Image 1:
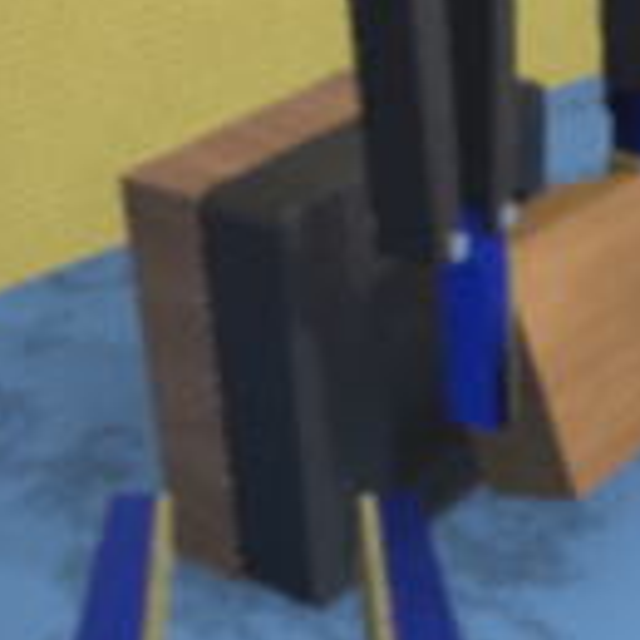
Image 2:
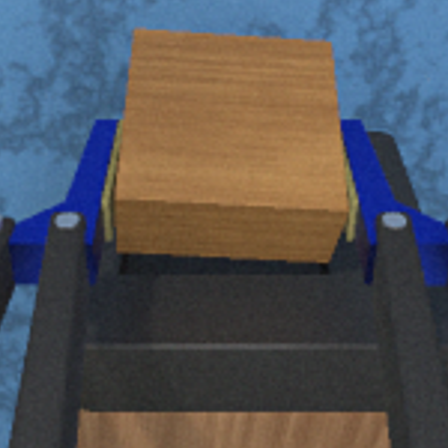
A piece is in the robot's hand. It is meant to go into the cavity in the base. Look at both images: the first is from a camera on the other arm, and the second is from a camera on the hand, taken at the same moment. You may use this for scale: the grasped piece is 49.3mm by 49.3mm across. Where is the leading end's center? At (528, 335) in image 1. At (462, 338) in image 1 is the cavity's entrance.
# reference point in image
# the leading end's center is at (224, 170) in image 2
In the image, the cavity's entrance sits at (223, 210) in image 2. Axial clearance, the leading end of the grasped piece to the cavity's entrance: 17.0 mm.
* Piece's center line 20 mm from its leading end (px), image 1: (603, 330)
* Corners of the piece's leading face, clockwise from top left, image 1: (411, 266), (563, 182), (629, 395), (489, 498)
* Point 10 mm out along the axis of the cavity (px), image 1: (501, 350)
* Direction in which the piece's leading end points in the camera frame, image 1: [-0.60, -0.02, 0.80]
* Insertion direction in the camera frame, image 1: [-0.74, -0.30, 0.60]
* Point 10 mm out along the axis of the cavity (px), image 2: (223, 179)
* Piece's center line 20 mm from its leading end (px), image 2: (231, 121)
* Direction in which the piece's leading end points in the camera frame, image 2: [-0.08, 0.62, 0.78]
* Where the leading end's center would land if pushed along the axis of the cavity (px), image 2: (224, 223)
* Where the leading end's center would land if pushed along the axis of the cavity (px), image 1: (461, 314)
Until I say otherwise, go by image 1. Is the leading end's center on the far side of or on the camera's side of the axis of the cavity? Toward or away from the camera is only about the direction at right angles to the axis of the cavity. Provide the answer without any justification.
Camera's side
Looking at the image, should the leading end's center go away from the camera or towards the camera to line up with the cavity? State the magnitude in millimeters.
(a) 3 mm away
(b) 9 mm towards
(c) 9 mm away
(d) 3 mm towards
a
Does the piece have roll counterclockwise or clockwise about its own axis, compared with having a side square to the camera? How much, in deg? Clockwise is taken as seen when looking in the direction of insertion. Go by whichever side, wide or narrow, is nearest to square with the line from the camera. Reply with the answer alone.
Counterclockwise, 20.2°
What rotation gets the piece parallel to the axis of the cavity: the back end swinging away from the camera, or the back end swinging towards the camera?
Away
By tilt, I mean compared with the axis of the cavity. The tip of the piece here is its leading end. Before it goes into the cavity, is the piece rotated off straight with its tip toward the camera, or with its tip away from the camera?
It's rotated with its tip away from the camera.
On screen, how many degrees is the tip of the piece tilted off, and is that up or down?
15.0°, down
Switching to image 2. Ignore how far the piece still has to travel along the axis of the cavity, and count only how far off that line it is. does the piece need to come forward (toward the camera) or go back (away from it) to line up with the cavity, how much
back, 6 mm
